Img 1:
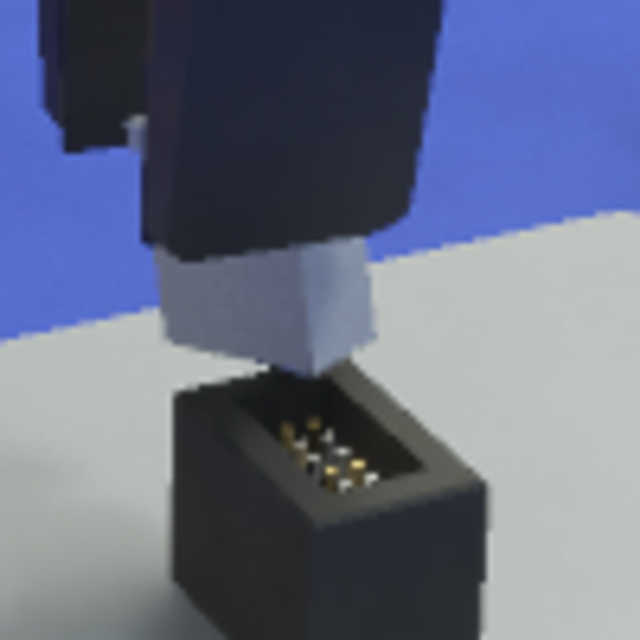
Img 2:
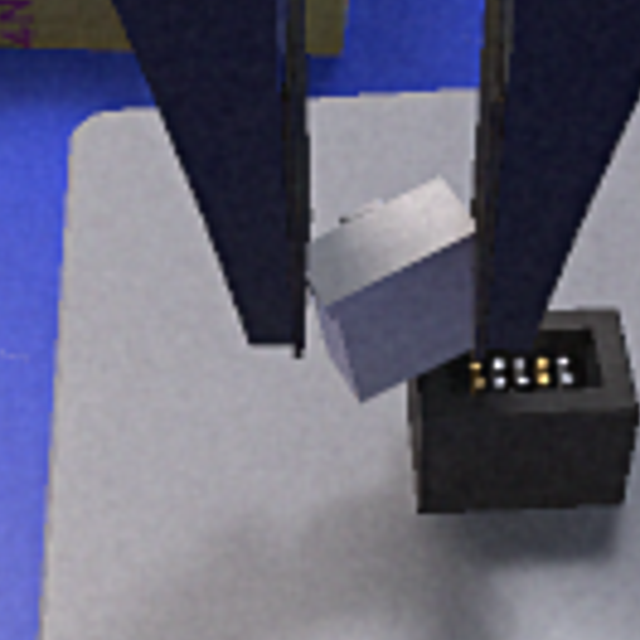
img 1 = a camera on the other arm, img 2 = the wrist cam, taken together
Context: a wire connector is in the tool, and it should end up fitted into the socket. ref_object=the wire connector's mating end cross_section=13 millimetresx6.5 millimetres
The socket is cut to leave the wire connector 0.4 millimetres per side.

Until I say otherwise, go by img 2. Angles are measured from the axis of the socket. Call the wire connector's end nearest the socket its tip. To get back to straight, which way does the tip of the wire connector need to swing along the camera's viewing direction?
Toward the camera
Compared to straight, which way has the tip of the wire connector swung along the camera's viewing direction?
Away from the camera
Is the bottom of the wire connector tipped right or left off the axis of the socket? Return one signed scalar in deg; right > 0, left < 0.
7.6
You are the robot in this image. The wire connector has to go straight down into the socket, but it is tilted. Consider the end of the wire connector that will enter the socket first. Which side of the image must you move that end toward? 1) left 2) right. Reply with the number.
1
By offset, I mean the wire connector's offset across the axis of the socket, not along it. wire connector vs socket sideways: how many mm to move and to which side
10 mm, right
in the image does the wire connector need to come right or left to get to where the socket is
right
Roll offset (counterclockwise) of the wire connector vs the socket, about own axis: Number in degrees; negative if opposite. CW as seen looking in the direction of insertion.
22.9
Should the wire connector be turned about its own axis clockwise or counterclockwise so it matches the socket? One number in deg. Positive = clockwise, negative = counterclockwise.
22.9
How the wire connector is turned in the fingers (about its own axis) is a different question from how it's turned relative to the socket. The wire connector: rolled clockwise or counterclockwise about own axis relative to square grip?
counterclockwise
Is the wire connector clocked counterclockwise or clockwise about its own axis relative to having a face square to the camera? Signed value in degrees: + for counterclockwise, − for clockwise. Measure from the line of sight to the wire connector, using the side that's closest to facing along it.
18.2
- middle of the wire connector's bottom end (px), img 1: (270, 344)
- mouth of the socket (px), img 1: (329, 433)
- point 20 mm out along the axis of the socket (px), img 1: (341, 151)
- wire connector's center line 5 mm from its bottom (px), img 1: (262, 274)
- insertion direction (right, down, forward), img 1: [-0.06, 0.92, 0.38]
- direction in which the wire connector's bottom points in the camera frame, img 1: [0.09, 0.95, 0.30]
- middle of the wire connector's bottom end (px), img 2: (407, 349)
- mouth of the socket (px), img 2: (522, 361)
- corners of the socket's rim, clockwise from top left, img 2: (442, 335), (592, 327), (604, 388), (450, 395)
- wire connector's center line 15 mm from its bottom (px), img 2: (385, 247)
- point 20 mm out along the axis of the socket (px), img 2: (539, 203)
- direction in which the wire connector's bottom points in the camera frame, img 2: [0.23, 0.56, 0.79]
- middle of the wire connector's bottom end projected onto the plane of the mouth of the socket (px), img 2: (407, 358)
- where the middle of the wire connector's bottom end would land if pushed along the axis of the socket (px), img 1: (269, 360)
